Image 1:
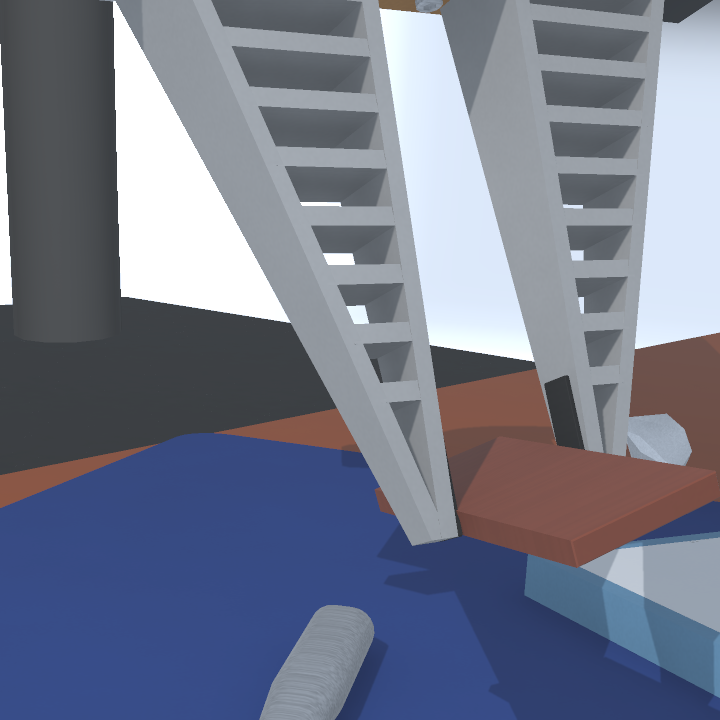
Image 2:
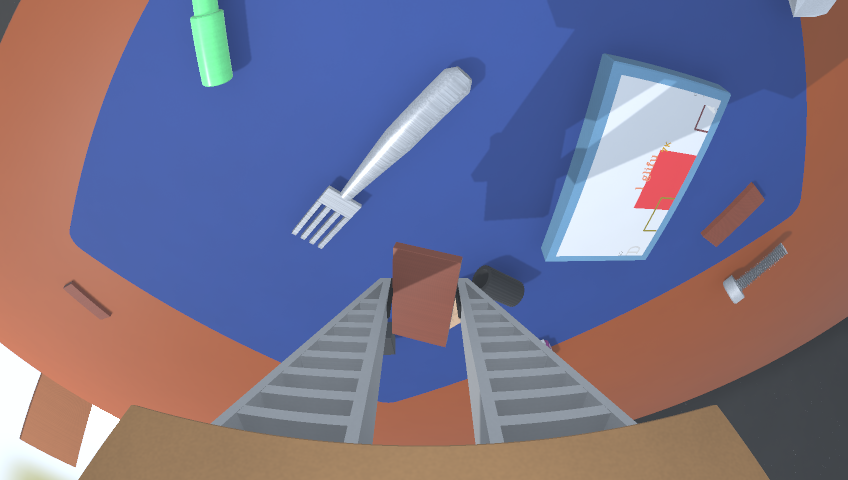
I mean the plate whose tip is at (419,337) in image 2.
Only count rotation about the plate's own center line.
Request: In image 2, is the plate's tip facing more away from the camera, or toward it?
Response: away
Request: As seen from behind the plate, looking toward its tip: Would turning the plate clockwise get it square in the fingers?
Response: no
